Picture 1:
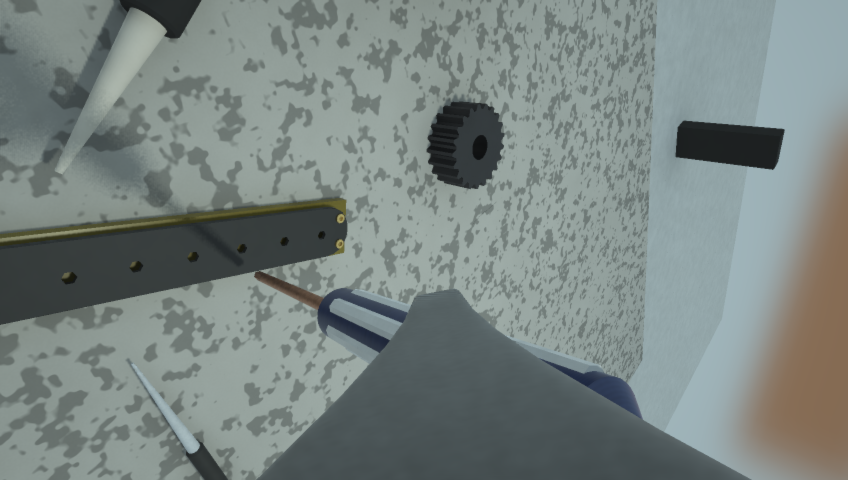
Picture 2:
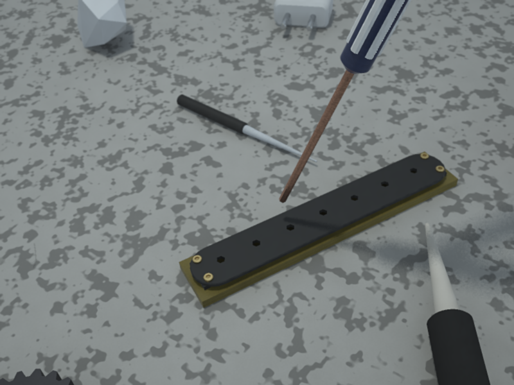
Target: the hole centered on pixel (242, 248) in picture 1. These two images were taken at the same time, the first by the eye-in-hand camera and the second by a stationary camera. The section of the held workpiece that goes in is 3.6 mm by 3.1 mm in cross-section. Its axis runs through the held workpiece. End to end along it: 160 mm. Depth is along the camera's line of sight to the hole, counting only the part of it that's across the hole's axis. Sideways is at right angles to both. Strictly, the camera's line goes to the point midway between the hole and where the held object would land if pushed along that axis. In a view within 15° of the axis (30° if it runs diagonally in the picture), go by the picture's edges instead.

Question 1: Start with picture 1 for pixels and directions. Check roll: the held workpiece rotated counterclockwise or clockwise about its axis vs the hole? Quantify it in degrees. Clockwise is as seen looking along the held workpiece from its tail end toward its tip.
Hard to tell from this view: probably between 10 degrees clockwise and 20 degrees counterclockwise. A closer look or another angle would help.

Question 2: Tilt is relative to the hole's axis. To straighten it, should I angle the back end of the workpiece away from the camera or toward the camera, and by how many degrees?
Away from the camera, 21 degrees

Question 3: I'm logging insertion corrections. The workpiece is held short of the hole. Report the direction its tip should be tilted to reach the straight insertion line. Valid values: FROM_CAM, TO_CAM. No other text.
TO_CAM

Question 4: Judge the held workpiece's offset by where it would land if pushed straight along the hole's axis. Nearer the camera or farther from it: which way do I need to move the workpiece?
Nearer the camera.

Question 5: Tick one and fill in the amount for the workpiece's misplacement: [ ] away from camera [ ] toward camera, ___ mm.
Away from camera, 4.3 mm

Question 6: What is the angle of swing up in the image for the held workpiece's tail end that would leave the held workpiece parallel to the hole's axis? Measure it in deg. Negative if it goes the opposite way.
-2

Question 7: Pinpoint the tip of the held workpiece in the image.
(258, 275)

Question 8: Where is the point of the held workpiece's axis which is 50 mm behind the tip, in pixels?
(297, 293)

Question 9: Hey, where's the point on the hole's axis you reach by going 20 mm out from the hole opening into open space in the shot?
(268, 262)

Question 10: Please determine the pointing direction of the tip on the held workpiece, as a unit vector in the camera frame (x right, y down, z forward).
[-0.51, -0.04, 0.86]

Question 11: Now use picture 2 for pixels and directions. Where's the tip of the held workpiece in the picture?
(282, 200)

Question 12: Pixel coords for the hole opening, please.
(290, 227)

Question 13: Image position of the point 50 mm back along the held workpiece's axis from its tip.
(320, 127)

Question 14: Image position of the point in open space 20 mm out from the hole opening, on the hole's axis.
(289, 198)

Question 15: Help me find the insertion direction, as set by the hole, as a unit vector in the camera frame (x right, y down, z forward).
[0.06, 0.72, 0.70]

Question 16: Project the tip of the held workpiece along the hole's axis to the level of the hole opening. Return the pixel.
(282, 218)

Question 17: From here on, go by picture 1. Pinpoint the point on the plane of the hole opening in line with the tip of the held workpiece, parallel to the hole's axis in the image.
(242, 266)

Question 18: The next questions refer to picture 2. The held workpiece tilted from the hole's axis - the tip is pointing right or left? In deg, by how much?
Left, 20 degrees

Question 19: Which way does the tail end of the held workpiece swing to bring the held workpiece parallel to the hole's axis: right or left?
Left
